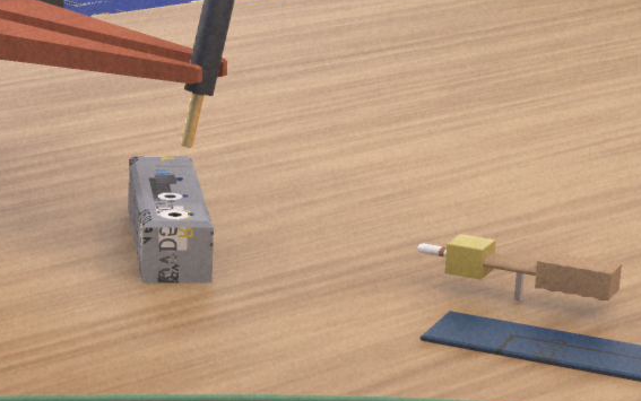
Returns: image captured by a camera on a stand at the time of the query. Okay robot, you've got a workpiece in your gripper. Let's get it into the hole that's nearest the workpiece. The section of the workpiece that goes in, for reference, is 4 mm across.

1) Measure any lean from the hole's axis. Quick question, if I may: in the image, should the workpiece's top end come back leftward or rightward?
It should come back 11° leftward.
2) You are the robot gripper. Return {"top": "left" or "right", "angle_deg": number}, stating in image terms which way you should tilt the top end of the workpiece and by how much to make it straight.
{"top": "left", "angle_deg": 11}
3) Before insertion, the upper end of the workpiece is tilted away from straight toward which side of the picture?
Right
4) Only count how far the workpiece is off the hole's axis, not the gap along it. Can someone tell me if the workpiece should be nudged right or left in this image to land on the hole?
It should be nudged left.
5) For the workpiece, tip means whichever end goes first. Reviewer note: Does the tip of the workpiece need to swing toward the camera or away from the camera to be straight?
The tip needs to swing 8° away from the camera.
